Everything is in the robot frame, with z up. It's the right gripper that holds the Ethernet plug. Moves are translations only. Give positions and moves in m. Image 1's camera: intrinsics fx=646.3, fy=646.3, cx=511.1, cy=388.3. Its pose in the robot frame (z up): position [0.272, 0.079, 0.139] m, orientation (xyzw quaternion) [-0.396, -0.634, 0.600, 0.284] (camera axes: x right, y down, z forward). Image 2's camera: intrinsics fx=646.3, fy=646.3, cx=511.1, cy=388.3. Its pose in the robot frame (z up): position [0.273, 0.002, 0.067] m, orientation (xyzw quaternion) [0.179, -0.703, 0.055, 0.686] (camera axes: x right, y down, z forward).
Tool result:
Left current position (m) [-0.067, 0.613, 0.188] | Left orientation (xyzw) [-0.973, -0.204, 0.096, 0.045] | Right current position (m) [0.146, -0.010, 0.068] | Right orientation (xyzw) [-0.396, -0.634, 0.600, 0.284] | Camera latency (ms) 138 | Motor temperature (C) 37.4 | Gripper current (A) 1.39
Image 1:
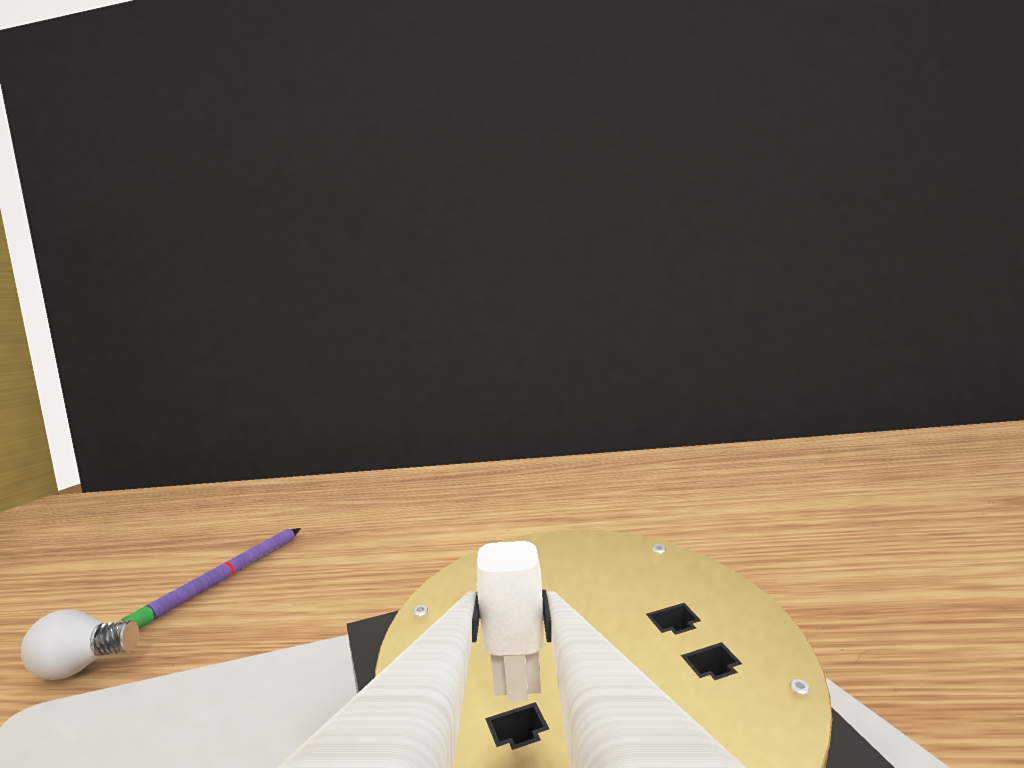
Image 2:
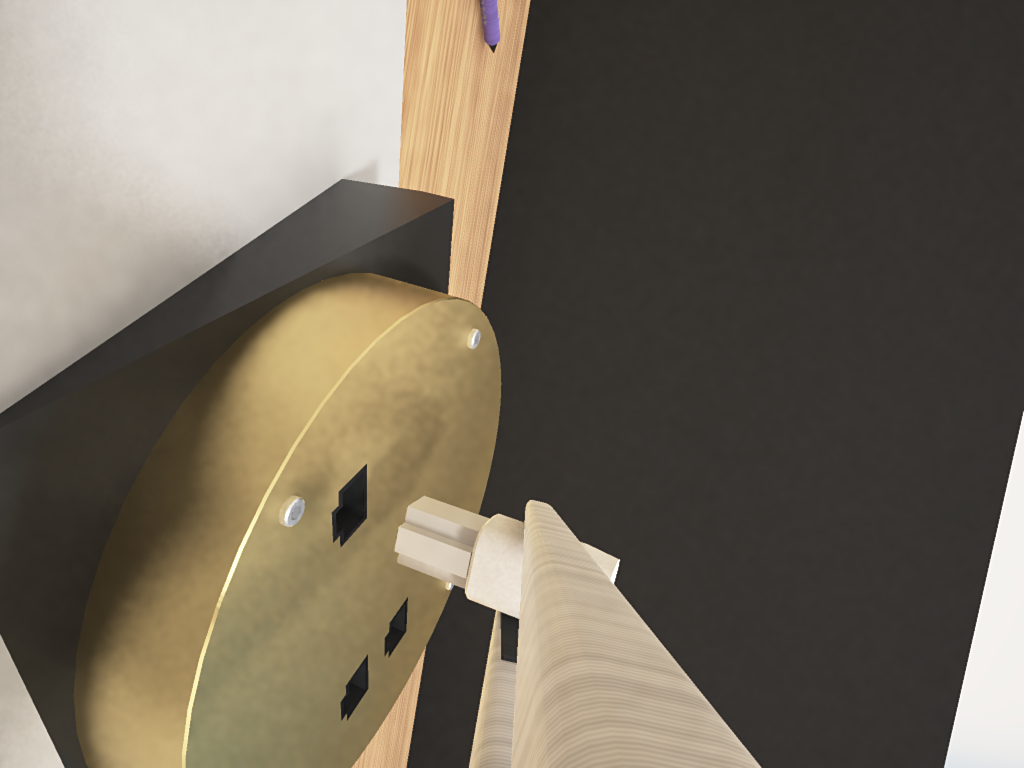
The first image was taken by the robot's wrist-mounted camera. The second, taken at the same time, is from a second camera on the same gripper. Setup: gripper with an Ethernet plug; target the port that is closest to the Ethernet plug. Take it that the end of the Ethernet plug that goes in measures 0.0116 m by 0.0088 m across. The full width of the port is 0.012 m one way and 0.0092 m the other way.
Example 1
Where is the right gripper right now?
[0.146, -0.010, 0.068]
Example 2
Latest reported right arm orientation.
[-0.396, -0.634, 0.600, 0.284]
